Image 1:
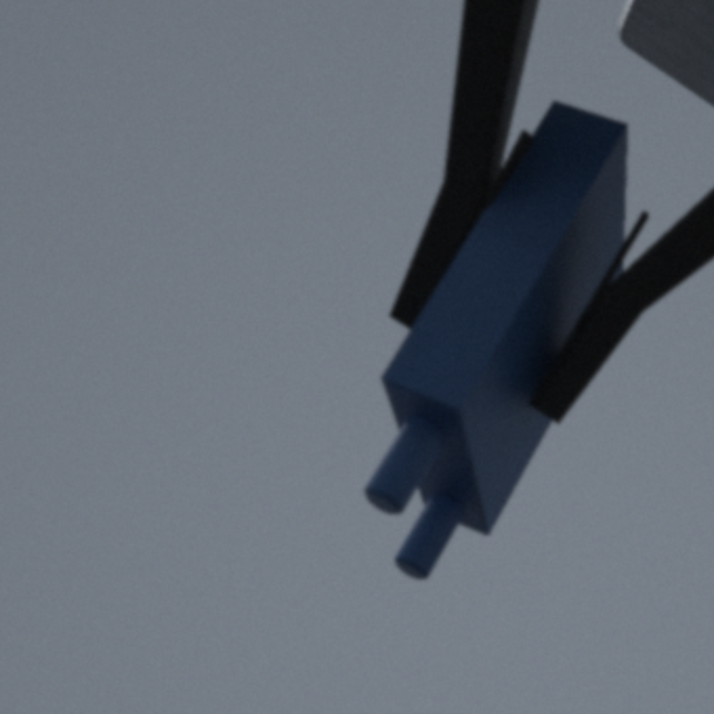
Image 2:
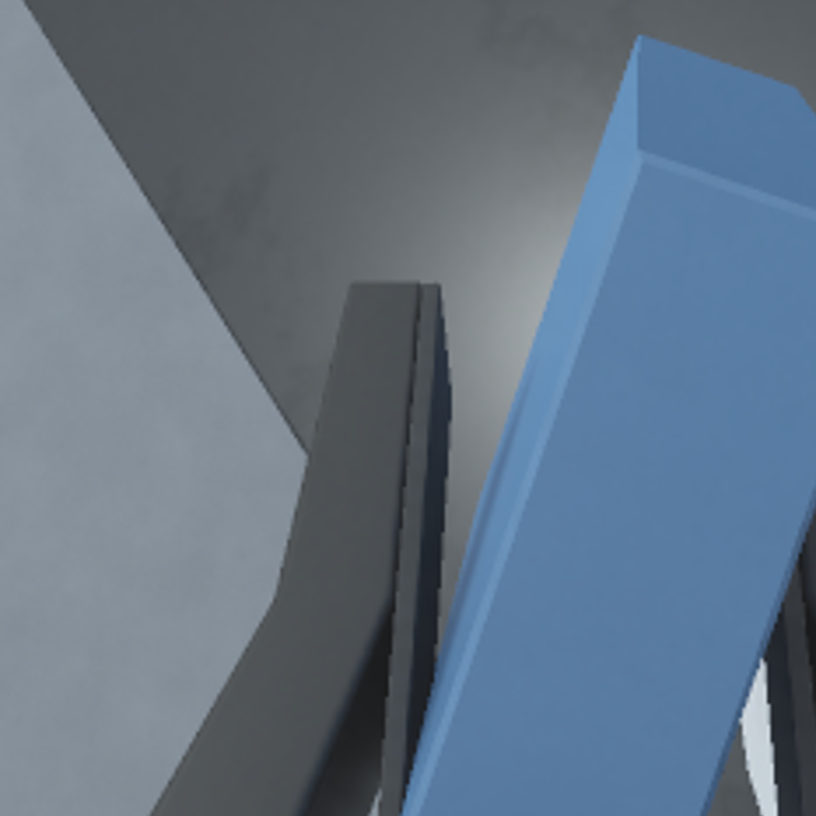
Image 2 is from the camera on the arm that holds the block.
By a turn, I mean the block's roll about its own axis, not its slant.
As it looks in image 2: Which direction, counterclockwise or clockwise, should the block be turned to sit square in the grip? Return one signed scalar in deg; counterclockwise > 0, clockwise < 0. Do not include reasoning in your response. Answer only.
19.5
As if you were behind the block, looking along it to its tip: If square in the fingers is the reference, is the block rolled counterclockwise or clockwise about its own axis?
Clockwise
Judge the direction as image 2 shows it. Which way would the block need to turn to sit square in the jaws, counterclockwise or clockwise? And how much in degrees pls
19.5° counterclockwise
